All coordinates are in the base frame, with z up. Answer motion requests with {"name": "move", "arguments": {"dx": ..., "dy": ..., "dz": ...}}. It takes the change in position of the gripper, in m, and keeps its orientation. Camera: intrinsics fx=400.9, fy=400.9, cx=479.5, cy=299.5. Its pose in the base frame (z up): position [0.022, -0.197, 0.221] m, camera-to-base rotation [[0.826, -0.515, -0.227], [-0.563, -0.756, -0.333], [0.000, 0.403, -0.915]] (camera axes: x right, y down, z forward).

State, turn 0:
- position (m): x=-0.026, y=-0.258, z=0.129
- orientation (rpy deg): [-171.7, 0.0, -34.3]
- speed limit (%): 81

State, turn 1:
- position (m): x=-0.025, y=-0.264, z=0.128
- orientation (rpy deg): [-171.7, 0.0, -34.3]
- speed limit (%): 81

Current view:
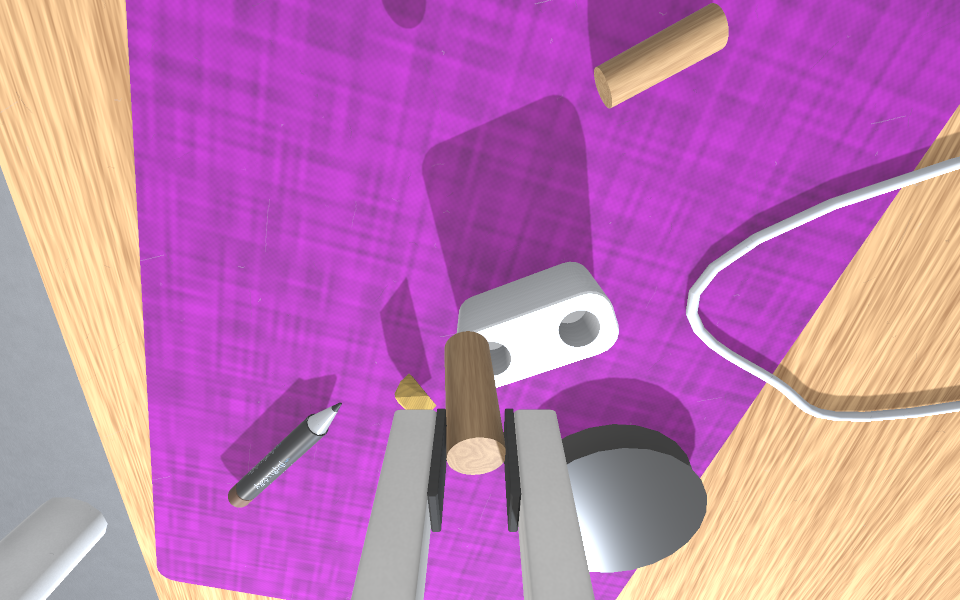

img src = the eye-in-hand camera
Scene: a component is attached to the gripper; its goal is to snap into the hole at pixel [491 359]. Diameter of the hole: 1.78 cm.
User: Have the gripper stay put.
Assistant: {"name": "move", "arguments": {"dx": 0.000, "dy": 0.000, "dz": 0.000}}

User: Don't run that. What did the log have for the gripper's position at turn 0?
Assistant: x=-0.026, y=-0.258, z=0.129

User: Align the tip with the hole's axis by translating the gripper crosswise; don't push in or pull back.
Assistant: {"name": "move", "arguments": {"dx": -0.003, "dy": -0.022, "dz": 0.000}}
